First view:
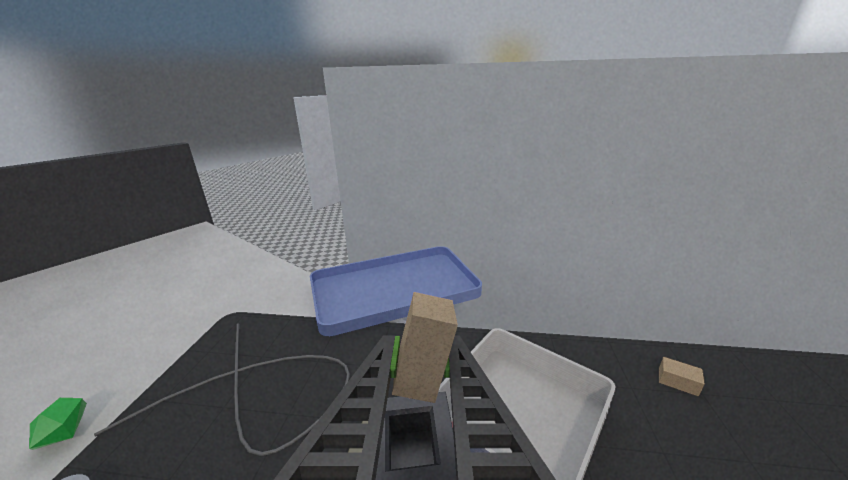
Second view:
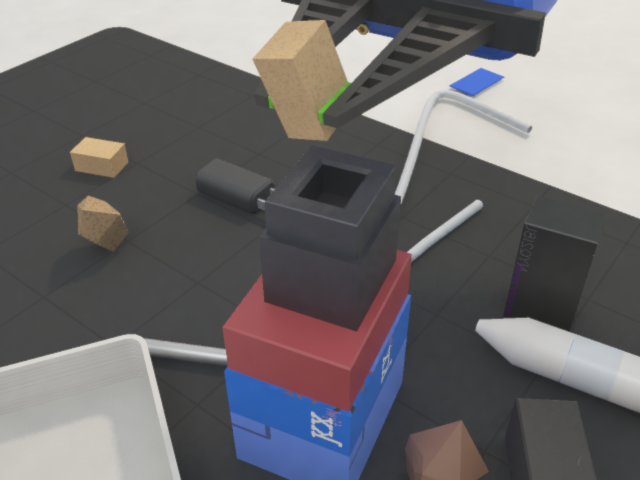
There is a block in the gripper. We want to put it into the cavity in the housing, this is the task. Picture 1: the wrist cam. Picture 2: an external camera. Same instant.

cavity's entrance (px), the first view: (411, 435)
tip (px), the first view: (414, 380)
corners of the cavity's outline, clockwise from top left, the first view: (388, 413), (429, 409), (436, 461), (389, 467)
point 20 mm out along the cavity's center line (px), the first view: (409, 399)
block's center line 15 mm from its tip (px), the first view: (424, 344)
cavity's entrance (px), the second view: (332, 182)
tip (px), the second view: (322, 120)
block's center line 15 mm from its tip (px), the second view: (305, 80)
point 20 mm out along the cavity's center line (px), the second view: (332, 131)
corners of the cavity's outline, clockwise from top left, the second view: (322, 160), (366, 171), (343, 205), (296, 193)
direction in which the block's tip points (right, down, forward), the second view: [0.33, 0.68, 0.65]
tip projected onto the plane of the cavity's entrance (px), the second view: (322, 185)
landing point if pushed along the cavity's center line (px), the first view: (416, 427)

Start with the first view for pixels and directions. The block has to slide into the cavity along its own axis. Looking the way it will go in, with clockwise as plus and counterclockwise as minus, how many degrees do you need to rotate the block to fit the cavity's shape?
-7°

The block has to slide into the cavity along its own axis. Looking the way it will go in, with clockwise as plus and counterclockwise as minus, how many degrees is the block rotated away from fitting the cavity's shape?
+7°

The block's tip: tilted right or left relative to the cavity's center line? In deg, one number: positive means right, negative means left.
-16

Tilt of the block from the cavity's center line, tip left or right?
left

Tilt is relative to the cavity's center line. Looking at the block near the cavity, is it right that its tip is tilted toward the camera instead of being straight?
Yes

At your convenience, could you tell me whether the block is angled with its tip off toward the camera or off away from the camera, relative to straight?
Toward

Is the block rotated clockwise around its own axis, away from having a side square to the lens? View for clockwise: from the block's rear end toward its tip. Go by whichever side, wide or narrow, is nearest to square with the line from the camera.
no

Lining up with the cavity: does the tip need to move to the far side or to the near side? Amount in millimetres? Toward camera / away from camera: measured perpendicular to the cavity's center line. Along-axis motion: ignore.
3 mm to the near side

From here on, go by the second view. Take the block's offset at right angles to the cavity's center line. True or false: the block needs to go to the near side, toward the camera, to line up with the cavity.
False
